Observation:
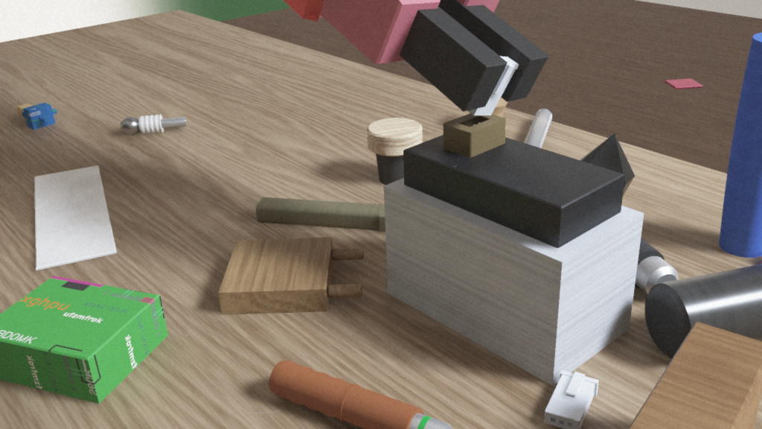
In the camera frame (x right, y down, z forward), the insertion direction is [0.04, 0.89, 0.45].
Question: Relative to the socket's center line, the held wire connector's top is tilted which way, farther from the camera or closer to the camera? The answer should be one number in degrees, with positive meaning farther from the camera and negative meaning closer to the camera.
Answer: 0
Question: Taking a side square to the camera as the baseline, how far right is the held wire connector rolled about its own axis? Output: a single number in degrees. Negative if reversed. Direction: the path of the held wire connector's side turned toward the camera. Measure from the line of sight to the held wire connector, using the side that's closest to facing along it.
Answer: -30
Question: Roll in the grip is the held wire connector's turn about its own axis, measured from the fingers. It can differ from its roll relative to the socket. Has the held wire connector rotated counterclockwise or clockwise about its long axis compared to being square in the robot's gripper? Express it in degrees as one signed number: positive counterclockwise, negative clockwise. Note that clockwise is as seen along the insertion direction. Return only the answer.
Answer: -1
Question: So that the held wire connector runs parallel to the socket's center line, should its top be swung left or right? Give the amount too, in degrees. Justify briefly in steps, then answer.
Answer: Bottom at (477, 112)
20 mm back along its center line: (500, 68)
If it were straight, that would be at (478, 63)
The difference has a component of 22.3 px right
At about 2.58 px/mm, that's 22.3 / 2.58 = 8.6 mm
Its top leans asin(8.6 / 20) = 25° that way, so its bottom points left
Final answer: Left, 25°
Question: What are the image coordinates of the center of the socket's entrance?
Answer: (474, 121)
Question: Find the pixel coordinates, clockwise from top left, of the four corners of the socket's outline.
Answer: (458, 123), (479, 115), (490, 118), (469, 127)
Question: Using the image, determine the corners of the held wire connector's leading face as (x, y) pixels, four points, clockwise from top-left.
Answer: (464, 108), (481, 108), (490, 115), (473, 116)
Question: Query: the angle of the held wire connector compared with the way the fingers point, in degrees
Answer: 86°
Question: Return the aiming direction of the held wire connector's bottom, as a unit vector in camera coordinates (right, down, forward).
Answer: [-0.39, 0.79, 0.46]
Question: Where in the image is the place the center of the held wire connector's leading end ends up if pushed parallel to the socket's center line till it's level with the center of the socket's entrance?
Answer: (477, 120)
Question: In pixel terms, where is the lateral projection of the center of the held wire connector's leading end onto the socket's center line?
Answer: (474, 113)
